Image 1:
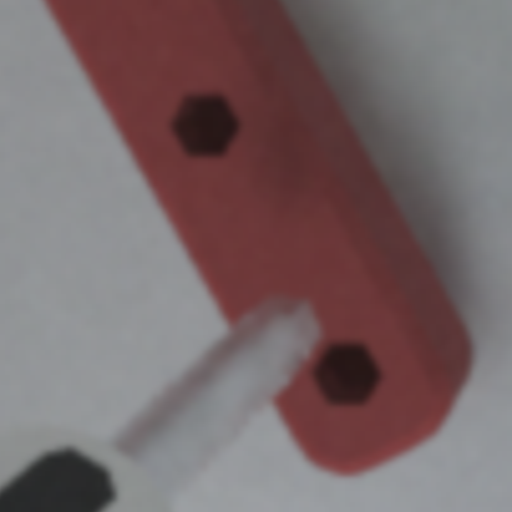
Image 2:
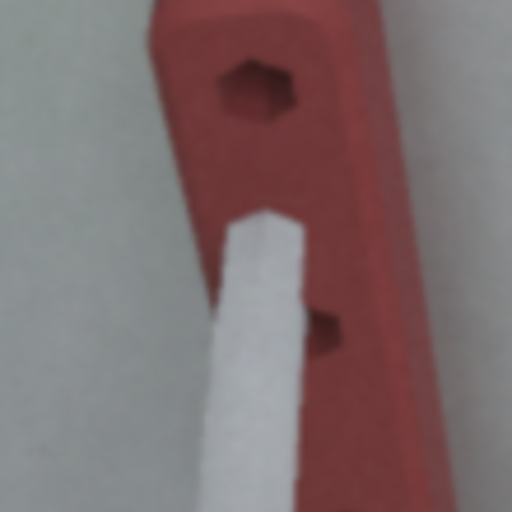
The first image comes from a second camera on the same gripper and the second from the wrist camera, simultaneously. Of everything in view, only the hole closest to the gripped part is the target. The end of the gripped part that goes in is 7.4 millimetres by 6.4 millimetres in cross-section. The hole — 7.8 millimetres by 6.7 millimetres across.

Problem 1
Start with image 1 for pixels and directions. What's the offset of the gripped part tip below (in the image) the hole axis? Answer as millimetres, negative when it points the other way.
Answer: -6.7
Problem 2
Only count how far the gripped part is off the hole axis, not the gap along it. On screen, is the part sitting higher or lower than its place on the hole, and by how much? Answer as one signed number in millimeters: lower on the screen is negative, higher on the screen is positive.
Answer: +6.7 mm
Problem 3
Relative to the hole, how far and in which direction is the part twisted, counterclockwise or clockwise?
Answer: It's twisted 7° clockwise.
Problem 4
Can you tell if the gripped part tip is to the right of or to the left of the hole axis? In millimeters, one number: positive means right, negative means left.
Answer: -4.4
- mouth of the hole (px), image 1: (346,374)
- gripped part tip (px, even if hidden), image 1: (286,328)
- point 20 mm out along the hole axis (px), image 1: (314,415)
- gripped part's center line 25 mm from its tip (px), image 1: (234,379)
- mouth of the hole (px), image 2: (256,92)
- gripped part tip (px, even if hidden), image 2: (267,239)
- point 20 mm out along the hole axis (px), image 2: (239,238)
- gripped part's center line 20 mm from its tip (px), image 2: (253,399)
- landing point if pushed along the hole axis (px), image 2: (275,161)
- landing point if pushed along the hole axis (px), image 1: (305,309)
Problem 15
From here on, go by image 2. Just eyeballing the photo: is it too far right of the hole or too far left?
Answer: It's too far right.
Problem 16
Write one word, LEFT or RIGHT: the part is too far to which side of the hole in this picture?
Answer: RIGHT
